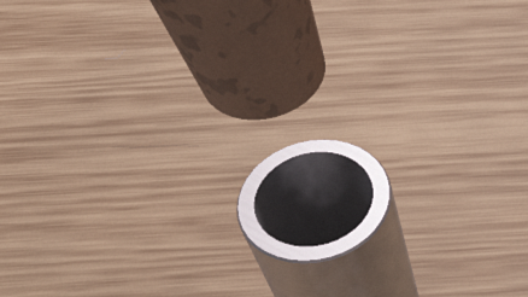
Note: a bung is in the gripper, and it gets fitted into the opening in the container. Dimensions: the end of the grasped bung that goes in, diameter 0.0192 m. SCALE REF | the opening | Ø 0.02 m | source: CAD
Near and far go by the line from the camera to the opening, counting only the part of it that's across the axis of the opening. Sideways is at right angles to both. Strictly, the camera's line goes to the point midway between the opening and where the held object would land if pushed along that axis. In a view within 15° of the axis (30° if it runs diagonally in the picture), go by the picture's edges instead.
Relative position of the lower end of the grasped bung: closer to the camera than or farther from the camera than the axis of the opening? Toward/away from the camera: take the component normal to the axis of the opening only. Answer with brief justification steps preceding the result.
Tip at (263,72), opening at (314,197)
Gap along the axis ≈ 31.3 mm
Pushed straight in, it lands at (315,209)
Its miss has a component of 11.6 px closer to the camera
Scale that way ≈ 4.73 px/mm
Offset = 11.6 / 4.73 = 2.5 mm
Answer: Closer

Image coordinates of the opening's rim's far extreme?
(298,155)

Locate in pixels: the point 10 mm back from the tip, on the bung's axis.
(241,16)

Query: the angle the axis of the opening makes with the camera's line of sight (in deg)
40 degrees

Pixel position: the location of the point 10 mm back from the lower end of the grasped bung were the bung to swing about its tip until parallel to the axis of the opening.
(242,15)
